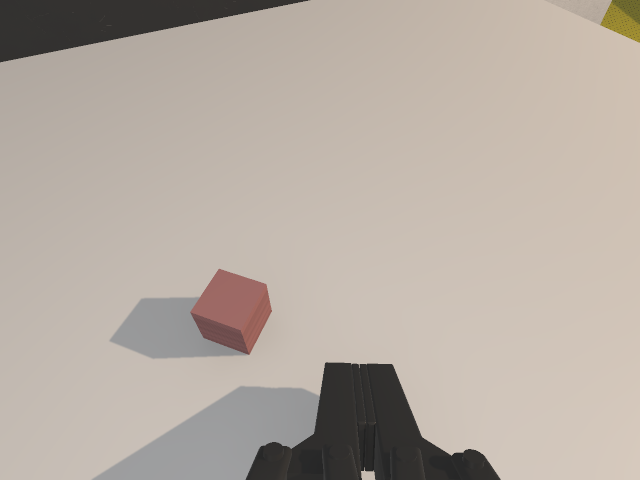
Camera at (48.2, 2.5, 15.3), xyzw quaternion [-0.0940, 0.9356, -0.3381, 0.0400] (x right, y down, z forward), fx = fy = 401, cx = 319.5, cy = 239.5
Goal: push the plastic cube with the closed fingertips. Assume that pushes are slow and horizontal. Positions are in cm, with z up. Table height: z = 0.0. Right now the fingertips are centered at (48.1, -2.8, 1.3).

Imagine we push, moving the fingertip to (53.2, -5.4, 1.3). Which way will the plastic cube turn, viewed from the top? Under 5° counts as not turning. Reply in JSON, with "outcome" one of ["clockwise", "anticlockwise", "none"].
{"outcome": "anticlockwise"}
